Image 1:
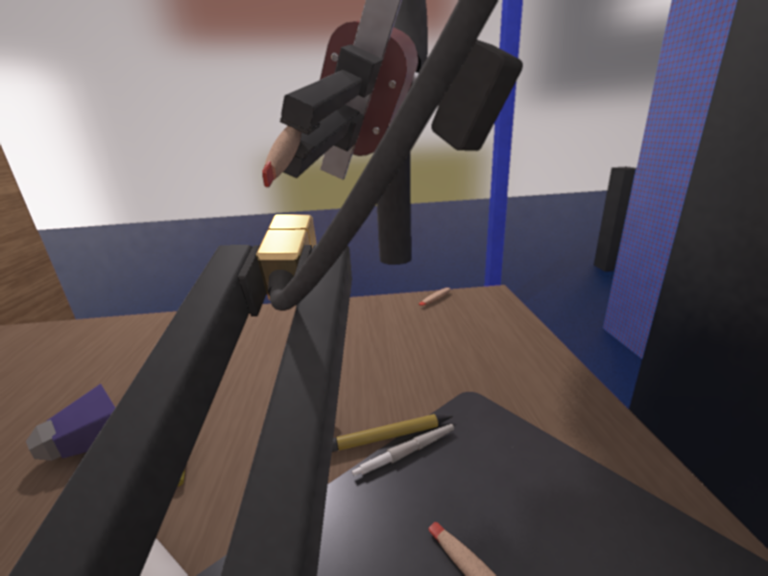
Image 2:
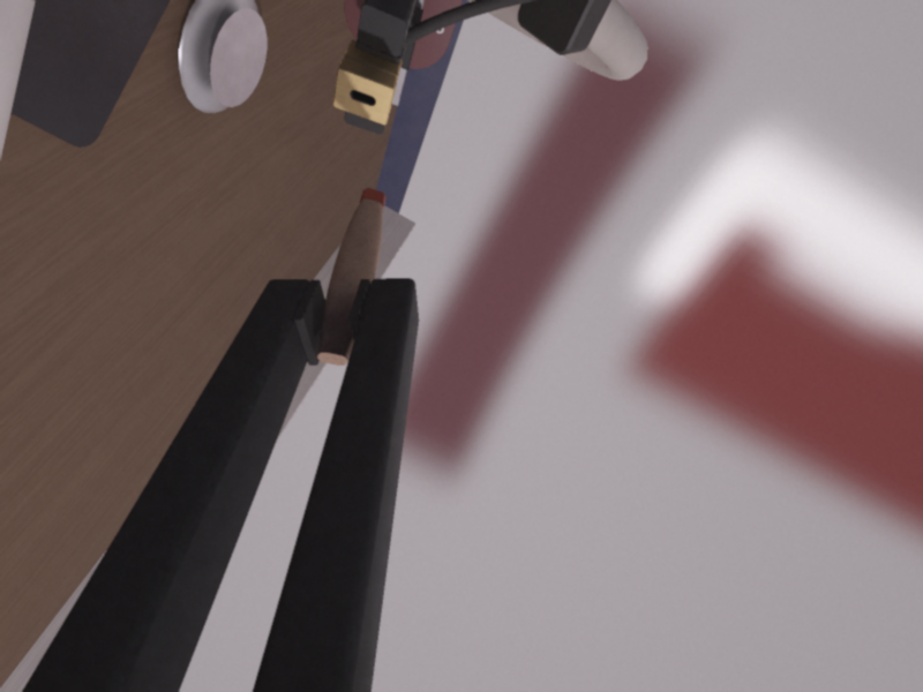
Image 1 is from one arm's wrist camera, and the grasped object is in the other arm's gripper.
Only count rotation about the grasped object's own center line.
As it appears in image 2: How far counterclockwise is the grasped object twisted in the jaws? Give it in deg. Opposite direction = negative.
-19

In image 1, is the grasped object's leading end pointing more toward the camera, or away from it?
Toward

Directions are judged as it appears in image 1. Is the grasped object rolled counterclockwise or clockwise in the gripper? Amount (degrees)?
19° counterclockwise

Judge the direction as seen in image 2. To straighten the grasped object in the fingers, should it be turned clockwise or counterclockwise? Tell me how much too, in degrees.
19° counterclockwise

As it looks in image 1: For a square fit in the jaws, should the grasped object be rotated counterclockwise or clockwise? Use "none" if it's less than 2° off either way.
Clockwise
